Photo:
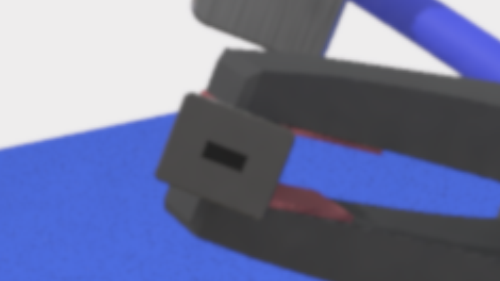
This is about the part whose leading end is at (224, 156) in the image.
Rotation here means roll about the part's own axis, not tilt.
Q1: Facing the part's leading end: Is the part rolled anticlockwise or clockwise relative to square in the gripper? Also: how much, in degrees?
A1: 0°
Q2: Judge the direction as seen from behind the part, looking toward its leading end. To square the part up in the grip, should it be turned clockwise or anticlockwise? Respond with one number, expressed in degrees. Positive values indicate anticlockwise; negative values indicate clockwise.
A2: 0
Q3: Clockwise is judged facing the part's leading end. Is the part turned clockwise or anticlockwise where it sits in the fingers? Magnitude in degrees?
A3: 0°
